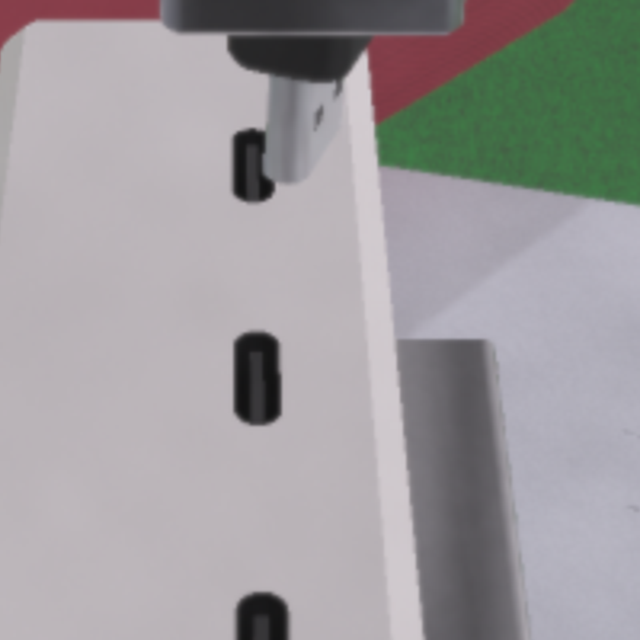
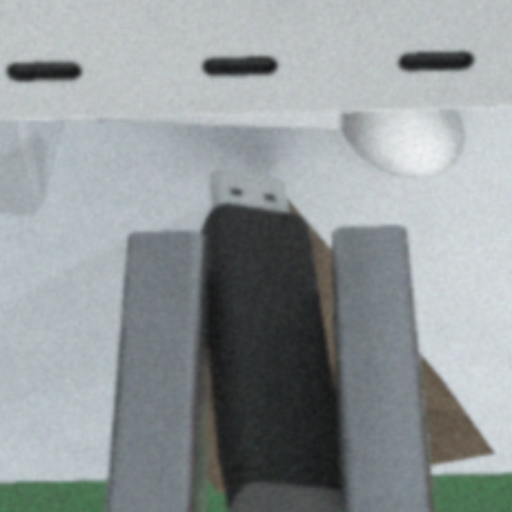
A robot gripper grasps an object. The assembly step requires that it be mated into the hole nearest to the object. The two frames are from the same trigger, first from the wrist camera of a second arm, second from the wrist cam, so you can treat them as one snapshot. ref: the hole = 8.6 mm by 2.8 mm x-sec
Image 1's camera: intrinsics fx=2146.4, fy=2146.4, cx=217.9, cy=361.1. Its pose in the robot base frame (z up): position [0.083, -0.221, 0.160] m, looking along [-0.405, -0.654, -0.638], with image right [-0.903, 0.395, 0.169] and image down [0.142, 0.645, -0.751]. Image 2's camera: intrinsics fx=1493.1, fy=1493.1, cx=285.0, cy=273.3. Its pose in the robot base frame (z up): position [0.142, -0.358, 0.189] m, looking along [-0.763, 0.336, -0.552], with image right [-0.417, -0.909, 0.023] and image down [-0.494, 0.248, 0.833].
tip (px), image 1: [303, 150]
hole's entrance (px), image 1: [257, 377]
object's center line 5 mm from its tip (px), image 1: [308, 69]
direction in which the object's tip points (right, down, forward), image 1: [-0.03, 0.81, 0.58]
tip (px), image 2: [246, 180]
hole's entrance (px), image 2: [240, 66]
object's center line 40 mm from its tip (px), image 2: [287, 503]
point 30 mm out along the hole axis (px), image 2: [237, 262]
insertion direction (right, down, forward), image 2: [-0.01, -0.73, 0.68]
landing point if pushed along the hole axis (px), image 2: [247, 82]
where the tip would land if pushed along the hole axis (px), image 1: [296, 369]

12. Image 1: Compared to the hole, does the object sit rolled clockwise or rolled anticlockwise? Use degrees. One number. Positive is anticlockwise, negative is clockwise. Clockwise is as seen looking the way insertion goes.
-20

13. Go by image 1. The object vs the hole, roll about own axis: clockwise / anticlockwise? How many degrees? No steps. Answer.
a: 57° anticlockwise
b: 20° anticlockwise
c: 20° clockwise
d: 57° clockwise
c

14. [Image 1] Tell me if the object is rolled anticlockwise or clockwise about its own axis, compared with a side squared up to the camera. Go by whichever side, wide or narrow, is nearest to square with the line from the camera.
clockwise

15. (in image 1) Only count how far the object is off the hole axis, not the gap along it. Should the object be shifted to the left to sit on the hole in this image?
Yes

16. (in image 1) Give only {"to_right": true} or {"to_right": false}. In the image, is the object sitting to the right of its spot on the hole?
{"to_right": true}

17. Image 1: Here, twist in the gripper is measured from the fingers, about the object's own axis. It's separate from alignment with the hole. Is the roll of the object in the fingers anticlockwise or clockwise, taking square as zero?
clockwise
